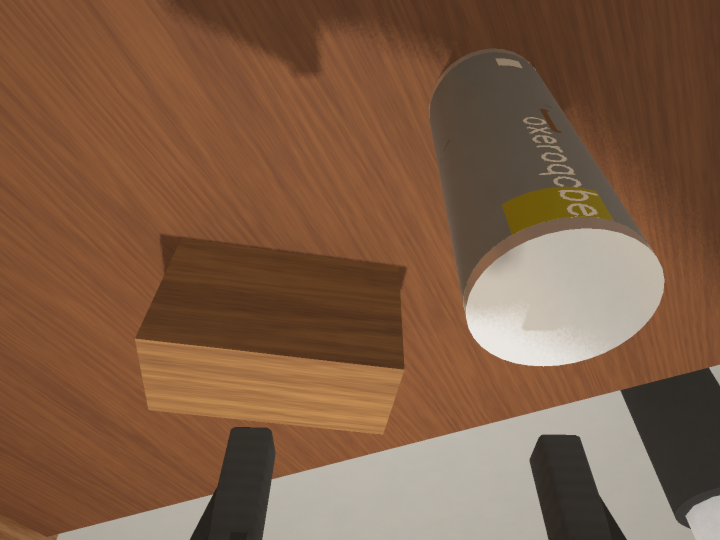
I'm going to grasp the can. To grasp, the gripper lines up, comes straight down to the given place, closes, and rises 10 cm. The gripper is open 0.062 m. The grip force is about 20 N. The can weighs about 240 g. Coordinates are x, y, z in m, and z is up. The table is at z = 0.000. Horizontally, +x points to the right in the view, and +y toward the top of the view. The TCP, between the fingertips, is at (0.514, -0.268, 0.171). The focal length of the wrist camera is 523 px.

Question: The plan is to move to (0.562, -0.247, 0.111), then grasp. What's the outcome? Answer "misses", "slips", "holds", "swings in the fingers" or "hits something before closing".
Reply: holds

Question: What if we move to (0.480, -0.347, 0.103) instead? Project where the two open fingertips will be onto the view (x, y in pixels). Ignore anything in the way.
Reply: (238, 397) and (380, 401)

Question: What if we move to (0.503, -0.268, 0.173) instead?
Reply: (229, 446) and (490, 453)

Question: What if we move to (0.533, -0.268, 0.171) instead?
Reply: (353, 442) and (614, 448)

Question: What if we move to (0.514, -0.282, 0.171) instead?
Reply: (279, 469) and (521, 475)

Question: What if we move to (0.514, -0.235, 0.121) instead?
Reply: (288, 207) and (516, 212)

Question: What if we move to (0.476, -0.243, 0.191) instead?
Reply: (36, 459) and (379, 467)

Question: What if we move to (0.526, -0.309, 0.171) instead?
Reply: (332, 519) and (546, 525)
